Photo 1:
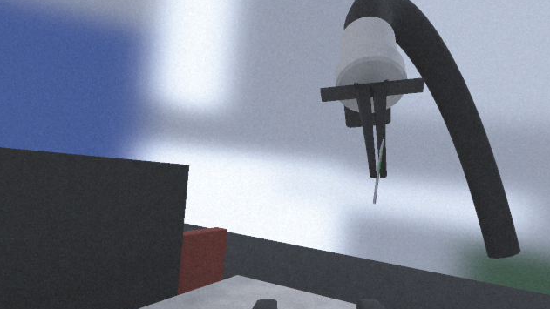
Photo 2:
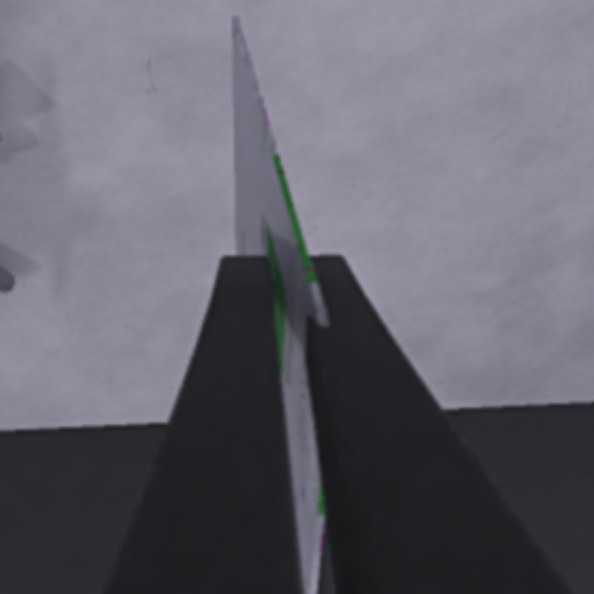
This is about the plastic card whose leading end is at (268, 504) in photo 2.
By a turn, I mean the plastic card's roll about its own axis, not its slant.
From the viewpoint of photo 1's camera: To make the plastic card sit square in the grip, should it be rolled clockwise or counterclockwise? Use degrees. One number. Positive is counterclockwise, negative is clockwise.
10.5

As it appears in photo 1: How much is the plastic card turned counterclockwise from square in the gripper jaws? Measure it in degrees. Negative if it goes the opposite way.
-10.5
